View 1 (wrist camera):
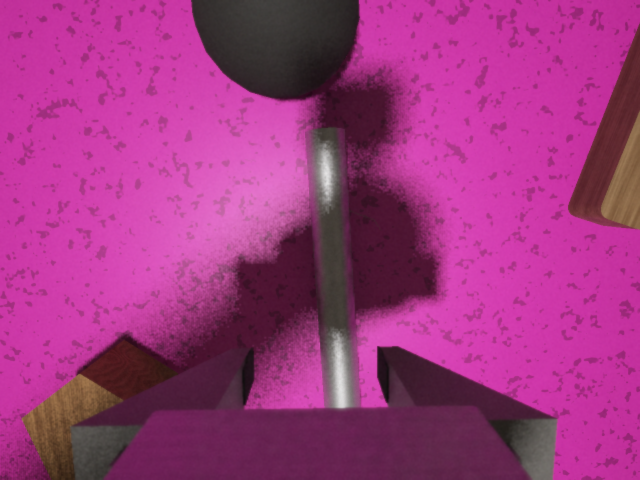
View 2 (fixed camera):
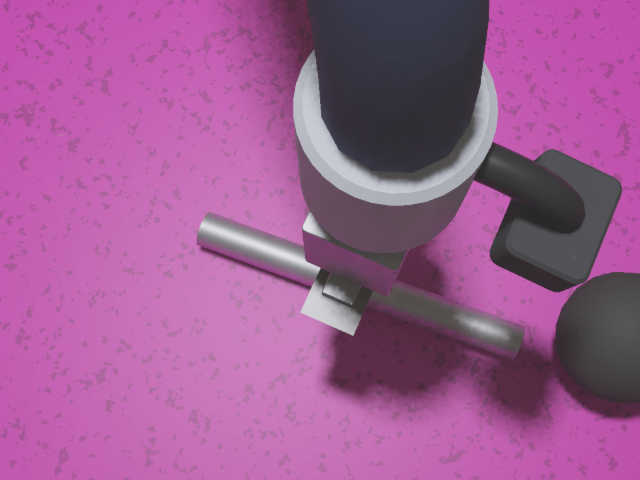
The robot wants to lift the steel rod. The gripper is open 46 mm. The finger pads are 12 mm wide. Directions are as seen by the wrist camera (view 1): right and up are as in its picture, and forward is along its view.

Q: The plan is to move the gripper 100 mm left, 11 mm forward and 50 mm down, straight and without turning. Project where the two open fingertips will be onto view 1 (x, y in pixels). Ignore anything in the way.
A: (13, 478) and (127, 475)

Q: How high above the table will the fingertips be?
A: 61 mm

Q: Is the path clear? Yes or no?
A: Yes
